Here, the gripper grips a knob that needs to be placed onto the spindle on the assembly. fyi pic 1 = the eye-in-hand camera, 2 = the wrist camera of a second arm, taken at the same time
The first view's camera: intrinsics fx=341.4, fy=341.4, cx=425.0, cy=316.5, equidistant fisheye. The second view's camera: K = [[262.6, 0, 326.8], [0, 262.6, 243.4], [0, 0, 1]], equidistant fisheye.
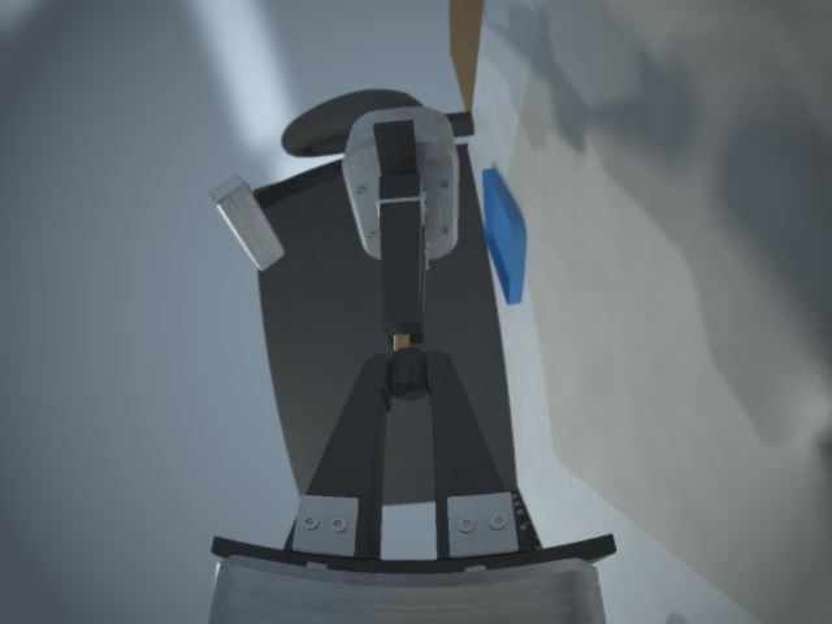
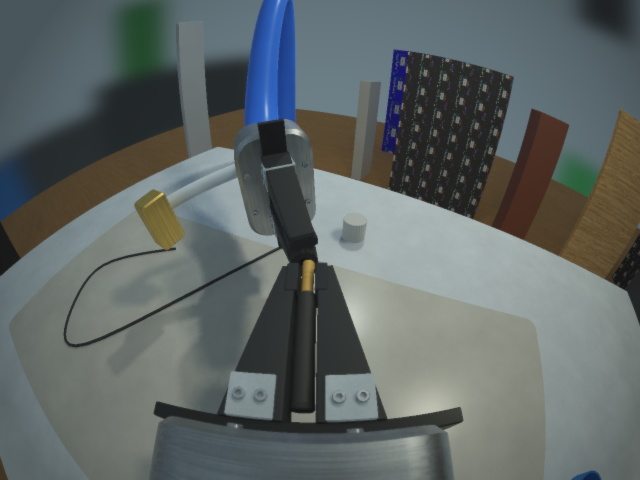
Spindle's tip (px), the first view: [401, 350]
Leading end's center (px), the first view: [409, 357]
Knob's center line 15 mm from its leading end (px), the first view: [408, 391]
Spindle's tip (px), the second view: [308, 263]
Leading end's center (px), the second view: [304, 262]
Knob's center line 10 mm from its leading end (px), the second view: [303, 249]
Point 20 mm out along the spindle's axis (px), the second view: [310, 238]
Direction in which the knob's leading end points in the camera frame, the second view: [0.16, 0.67, -0.72]
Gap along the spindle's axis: 4 mm
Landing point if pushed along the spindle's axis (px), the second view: [304, 268]
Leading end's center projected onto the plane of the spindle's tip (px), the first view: [409, 347]
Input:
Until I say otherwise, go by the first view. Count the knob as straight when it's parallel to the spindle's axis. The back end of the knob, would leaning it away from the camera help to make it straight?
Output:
Yes
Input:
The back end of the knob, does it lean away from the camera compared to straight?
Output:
No
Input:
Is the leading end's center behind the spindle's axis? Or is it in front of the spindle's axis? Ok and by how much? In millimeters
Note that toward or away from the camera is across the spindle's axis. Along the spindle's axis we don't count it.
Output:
In front, 3 mm
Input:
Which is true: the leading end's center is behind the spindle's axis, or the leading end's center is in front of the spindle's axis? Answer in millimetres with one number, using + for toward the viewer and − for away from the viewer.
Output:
3
